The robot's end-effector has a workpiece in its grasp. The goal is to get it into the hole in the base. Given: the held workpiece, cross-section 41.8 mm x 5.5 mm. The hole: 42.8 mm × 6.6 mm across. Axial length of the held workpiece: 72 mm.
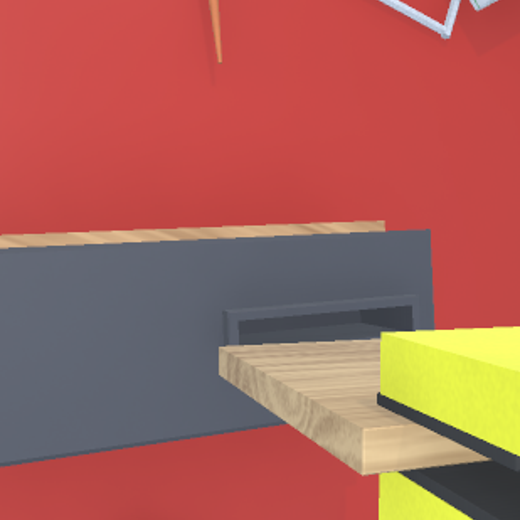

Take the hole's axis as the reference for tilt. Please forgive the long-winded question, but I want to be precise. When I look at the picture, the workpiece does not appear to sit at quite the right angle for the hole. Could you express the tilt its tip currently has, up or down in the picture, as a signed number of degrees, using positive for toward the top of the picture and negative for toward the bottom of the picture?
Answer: +2°
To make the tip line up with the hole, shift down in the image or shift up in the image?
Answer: up
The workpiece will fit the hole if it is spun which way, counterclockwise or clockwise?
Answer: counterclockwise
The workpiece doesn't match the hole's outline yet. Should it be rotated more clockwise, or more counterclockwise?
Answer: It should be rotated more counterclockwise.
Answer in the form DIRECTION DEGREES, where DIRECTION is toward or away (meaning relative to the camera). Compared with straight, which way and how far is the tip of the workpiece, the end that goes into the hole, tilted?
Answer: away 2
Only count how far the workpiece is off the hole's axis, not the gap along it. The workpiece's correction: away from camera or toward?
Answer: Away from the camera.
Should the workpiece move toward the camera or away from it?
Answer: away
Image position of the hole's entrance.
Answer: (330, 327)
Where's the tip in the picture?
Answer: (316, 355)
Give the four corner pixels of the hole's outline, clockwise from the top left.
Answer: (238, 320), (412, 305), (413, 332), (239, 351)
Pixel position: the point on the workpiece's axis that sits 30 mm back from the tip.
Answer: (375, 379)
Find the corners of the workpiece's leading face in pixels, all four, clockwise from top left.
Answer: (218, 346), (405, 337), (405, 362), (218, 374)
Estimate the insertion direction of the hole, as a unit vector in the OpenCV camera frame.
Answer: [-0.43, 0.03, 0.90]
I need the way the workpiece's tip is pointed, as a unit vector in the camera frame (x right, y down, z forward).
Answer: [-0.39, 0.00, 0.92]
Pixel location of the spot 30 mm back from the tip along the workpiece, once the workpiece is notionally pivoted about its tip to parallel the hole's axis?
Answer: (381, 374)
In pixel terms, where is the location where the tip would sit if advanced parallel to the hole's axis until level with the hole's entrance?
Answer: (297, 349)
